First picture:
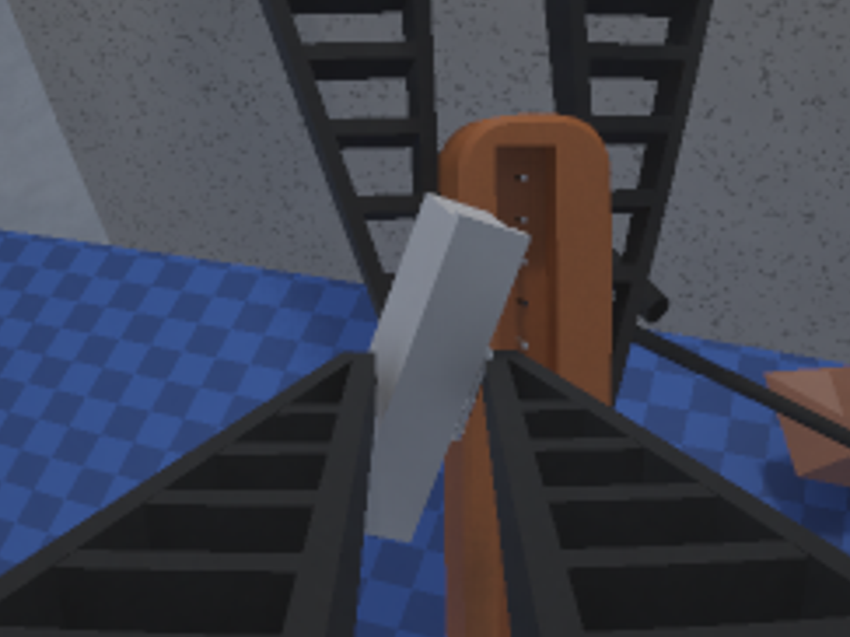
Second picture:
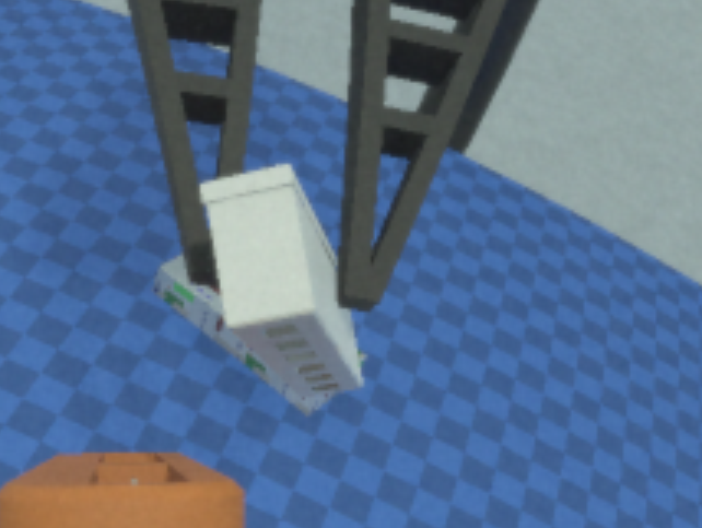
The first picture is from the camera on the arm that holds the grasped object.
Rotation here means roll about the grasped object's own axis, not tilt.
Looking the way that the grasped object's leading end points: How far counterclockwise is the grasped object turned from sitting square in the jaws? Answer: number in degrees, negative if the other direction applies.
-22

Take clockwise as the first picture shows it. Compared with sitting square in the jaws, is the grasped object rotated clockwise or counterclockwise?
clockwise
